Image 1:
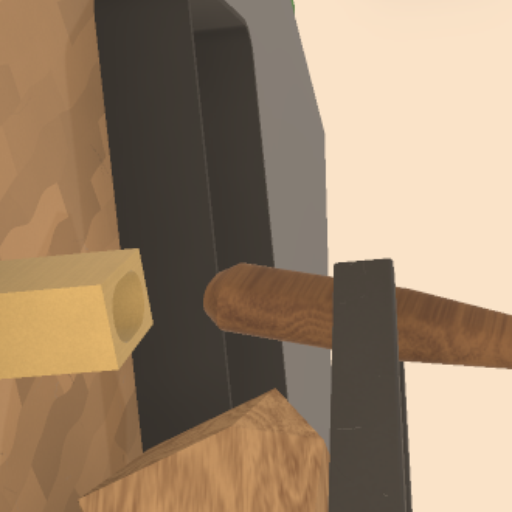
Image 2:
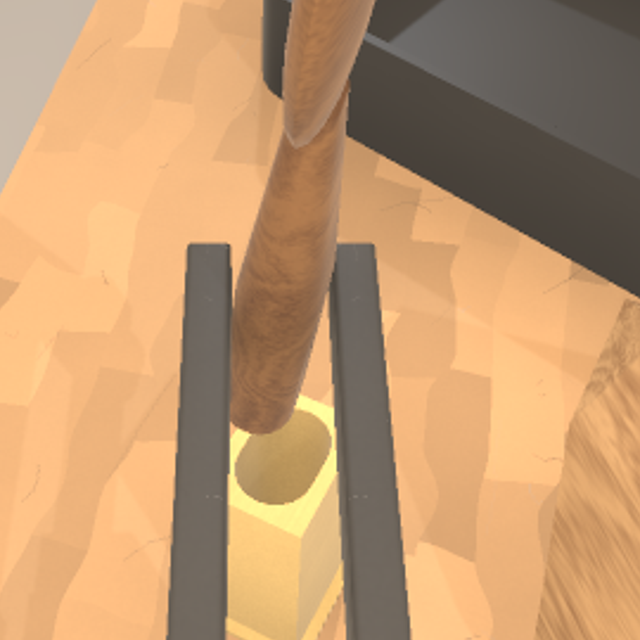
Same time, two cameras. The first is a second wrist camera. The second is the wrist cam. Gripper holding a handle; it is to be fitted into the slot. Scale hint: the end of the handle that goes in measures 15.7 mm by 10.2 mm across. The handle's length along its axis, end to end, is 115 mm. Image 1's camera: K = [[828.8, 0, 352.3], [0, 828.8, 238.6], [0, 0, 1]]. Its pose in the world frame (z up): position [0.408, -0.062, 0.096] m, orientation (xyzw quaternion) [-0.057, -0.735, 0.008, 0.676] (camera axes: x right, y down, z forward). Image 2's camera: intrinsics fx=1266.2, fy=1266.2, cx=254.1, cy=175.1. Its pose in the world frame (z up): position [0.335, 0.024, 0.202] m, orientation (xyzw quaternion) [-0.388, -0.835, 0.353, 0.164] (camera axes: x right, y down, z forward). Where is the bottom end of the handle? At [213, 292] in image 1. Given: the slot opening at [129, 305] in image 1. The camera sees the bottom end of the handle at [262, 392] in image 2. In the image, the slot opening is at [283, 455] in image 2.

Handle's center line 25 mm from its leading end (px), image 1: [338, 313]
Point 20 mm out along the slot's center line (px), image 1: [228, 297]
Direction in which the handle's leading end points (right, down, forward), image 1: [-0.97, -0.14, 0.22]
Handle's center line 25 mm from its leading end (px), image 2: [277, 318]
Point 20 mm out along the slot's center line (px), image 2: [285, 375]
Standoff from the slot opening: 18 mm
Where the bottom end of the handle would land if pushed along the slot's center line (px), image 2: [262, 463]
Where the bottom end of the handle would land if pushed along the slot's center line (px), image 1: [122, 300]
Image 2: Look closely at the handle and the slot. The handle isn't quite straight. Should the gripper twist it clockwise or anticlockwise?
clockwise
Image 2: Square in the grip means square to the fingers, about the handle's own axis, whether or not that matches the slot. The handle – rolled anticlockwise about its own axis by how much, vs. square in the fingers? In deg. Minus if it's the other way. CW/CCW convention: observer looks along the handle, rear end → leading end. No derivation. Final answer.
-18
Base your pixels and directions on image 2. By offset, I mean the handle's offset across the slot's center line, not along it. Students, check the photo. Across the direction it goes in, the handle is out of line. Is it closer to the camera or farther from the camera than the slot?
Closer
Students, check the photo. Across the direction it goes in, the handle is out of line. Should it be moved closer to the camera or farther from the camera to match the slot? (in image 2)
Farther
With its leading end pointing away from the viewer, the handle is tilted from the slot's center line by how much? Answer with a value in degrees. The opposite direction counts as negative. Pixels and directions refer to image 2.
15
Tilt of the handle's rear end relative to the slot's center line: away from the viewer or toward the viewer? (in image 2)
Toward
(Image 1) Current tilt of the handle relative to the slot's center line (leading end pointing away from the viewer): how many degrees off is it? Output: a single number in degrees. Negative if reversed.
7
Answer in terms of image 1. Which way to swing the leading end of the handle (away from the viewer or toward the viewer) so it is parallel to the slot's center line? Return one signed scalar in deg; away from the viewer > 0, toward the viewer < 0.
-7
